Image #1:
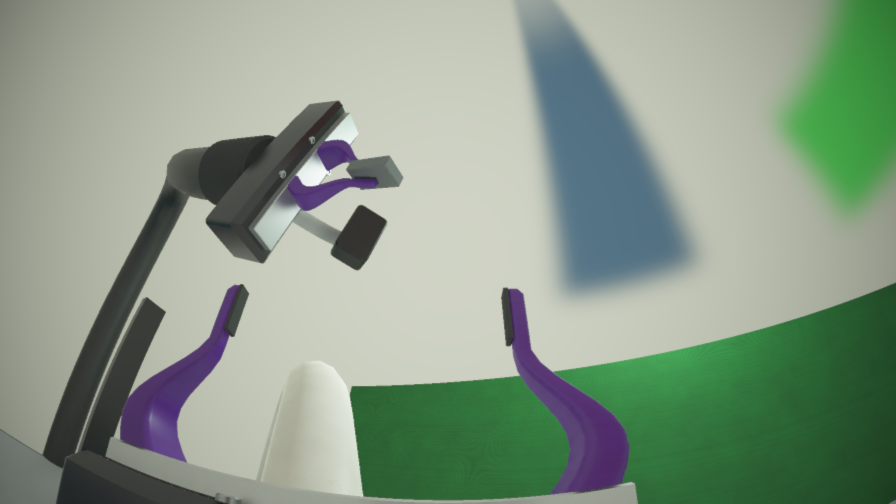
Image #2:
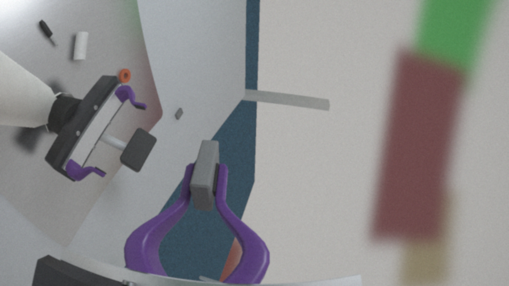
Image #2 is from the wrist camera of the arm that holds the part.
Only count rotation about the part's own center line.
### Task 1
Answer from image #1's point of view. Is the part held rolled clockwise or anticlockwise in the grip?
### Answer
Anticlockwise
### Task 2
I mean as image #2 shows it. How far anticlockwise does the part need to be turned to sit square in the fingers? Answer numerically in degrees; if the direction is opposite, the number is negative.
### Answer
+5
